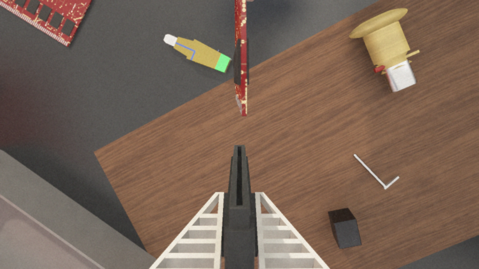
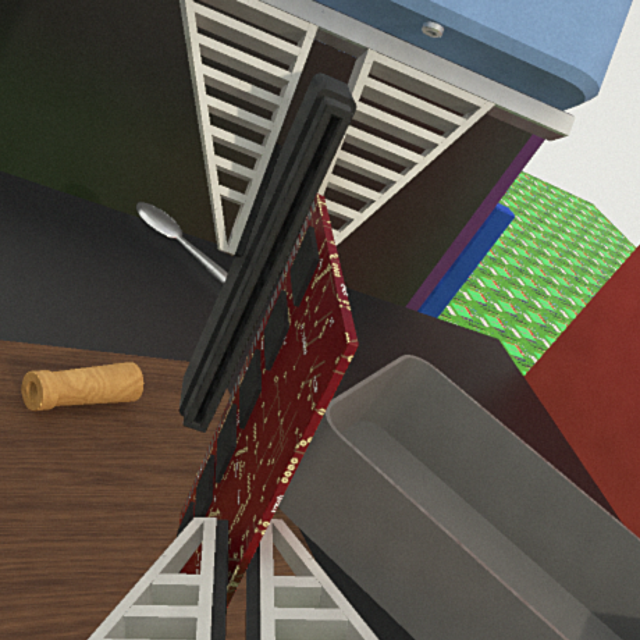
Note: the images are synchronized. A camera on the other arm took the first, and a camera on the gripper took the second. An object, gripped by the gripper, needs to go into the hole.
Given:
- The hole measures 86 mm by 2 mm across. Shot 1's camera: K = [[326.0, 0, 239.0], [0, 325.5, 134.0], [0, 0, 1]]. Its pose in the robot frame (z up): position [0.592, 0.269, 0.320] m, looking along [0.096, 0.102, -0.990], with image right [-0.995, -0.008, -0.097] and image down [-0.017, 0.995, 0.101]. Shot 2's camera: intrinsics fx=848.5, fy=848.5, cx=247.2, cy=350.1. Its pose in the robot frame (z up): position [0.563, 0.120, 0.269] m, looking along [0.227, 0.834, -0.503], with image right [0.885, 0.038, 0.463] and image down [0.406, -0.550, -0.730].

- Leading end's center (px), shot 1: (239, 105)
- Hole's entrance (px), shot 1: (239, 166)
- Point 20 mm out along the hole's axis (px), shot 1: (239, 121)
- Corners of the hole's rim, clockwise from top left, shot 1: (237, 146), (241, 146), (242, 202), (236, 202)
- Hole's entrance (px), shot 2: (259, 285)
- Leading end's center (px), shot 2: (244, 371)
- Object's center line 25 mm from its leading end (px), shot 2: (244, 439)
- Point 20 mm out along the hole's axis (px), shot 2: (260, 324)
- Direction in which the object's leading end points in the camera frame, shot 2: [0.00, -0.50, 0.86]
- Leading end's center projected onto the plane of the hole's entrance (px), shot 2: (245, 317)
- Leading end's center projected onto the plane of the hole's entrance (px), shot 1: (239, 161)

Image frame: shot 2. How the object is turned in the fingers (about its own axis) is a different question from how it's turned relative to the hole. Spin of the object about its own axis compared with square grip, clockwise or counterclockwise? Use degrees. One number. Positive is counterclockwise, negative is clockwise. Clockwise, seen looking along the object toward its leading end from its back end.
-19

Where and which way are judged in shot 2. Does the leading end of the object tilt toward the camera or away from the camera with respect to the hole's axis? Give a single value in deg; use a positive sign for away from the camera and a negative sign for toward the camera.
-1

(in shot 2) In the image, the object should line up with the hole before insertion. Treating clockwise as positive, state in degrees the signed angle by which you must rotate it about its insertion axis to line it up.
+2°

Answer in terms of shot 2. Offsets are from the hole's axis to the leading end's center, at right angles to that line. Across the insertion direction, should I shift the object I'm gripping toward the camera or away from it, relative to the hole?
I should shift it toward the camera.

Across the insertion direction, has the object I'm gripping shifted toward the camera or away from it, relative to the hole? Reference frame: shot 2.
It has shifted away from the camera.
